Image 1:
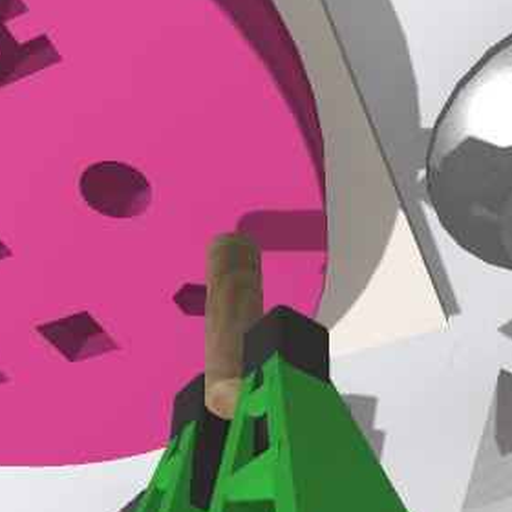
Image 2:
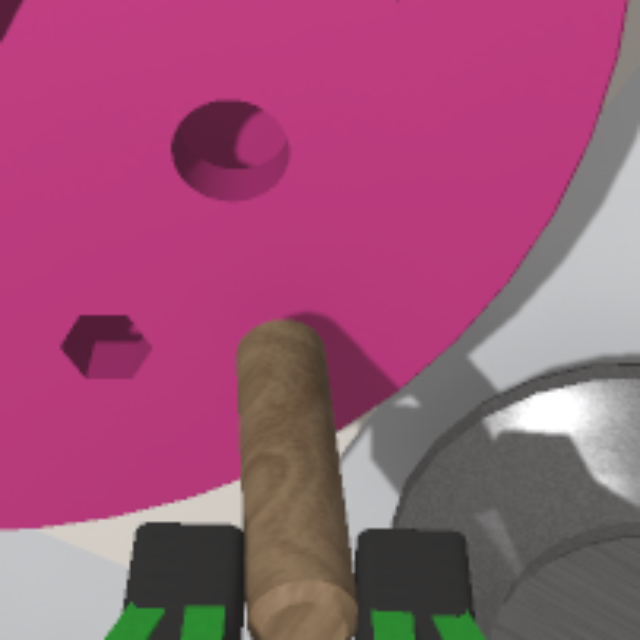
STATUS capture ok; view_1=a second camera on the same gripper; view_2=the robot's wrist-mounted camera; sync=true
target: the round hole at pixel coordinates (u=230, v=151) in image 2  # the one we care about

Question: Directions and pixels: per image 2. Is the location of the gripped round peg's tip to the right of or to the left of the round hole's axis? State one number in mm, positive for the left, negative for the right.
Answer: -6
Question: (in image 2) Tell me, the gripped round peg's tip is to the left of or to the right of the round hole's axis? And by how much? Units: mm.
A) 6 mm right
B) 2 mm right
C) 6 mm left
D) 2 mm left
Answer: A
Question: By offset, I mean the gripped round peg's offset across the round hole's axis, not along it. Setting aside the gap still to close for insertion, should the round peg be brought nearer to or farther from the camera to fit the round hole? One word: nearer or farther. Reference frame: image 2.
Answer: nearer
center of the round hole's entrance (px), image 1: (115, 190)
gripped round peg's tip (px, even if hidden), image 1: (234, 249)
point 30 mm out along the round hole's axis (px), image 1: (87, 337)
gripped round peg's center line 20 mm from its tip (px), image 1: (235, 338)
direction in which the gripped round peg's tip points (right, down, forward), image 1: [-0.06, -0.77, 0.63]
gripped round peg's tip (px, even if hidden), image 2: (280, 348)
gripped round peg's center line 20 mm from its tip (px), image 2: (293, 505)
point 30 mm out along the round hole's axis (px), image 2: (204, 367)
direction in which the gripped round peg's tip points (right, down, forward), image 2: [-0.07, -0.44, 0.90]
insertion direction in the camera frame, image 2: [0.02, -0.44, 0.90]
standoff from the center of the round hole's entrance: 5 mm
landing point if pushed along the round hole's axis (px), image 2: (281, 317)
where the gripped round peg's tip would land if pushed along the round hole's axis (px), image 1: (235, 229)
